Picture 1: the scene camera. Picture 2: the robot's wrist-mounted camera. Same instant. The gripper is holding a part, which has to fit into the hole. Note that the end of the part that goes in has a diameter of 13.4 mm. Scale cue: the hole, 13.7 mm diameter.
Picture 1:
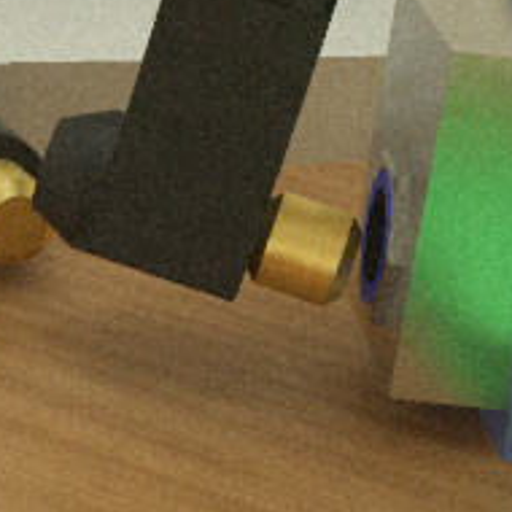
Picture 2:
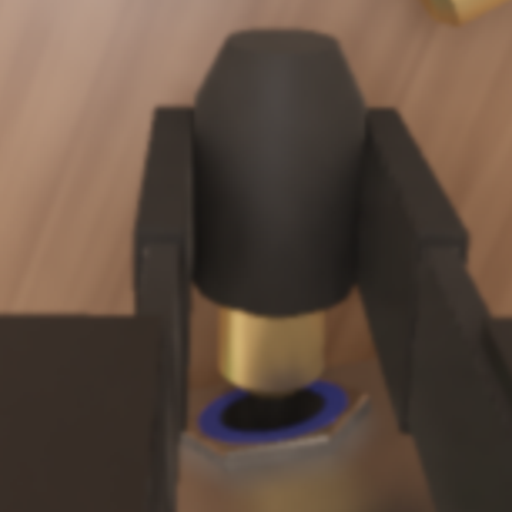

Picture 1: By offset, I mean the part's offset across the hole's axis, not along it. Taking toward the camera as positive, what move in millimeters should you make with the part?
2 mm
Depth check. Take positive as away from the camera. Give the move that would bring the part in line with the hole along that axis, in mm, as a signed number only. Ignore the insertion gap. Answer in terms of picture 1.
-2
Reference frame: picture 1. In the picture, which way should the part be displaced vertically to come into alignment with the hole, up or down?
Up
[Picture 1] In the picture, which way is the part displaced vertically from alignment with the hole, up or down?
Down
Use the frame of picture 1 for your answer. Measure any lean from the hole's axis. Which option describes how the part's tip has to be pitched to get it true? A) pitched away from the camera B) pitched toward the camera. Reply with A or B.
A
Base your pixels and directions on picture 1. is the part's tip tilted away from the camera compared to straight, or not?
no
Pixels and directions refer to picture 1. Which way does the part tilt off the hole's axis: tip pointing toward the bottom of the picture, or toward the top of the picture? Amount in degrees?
down, 12 degrees
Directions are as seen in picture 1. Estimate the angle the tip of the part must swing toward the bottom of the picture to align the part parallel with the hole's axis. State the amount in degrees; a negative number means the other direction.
-12
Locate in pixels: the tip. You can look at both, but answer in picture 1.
[351, 265]
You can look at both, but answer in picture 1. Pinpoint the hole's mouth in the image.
[375, 236]
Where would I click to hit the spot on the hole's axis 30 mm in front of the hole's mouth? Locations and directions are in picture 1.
[158, 211]
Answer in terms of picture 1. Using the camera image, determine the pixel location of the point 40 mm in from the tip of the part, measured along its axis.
[77, 173]
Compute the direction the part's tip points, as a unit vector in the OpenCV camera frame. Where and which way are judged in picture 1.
[0.95, 0.32, -0.03]
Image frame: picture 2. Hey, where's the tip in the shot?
[269, 377]
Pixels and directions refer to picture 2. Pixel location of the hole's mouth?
[272, 409]
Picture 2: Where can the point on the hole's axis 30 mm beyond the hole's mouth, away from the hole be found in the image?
[231, 179]
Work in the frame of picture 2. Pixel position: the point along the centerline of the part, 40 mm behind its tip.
[280, 78]
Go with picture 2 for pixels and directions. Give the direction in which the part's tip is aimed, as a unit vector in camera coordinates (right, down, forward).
[-0.02, 0.94, 0.35]
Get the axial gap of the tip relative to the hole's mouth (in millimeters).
2 mm
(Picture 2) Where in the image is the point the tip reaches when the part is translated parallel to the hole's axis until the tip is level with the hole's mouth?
[273, 394]
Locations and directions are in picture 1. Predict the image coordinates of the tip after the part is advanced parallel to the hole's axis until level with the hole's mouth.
[369, 267]
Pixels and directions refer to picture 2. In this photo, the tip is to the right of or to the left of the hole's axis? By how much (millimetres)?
0 mm
